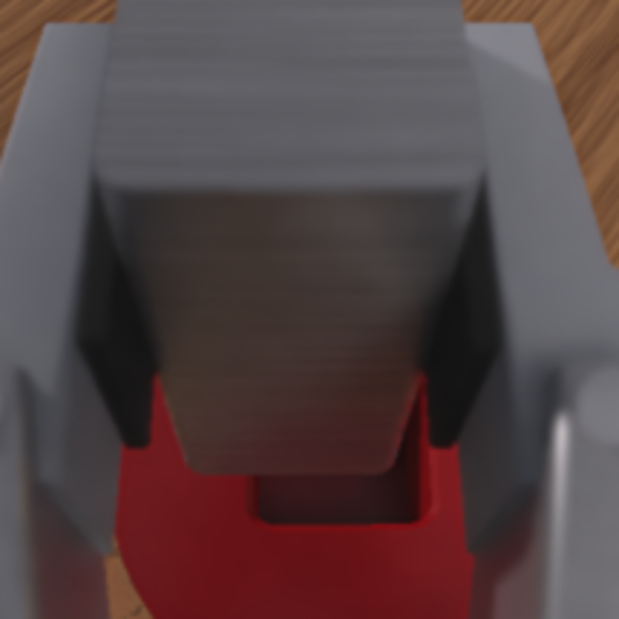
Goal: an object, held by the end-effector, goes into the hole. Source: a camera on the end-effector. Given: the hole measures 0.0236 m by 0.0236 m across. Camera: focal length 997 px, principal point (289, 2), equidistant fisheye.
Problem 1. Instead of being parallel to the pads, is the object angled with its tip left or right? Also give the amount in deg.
0°

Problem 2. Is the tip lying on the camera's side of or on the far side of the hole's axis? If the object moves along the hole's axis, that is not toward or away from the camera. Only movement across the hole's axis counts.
Camera's side

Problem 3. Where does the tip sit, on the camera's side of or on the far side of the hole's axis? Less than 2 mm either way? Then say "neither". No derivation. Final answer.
Camera's side
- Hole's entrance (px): (342, 440)
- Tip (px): (289, 380)
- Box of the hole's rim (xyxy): [253, 360, 434, 523]
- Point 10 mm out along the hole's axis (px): (345, 417)
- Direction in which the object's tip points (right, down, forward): [0.00, 0.68, 0.73]
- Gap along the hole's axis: 30.9 mm
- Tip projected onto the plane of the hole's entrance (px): (289, 461)
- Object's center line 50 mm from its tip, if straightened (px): (289, 96)
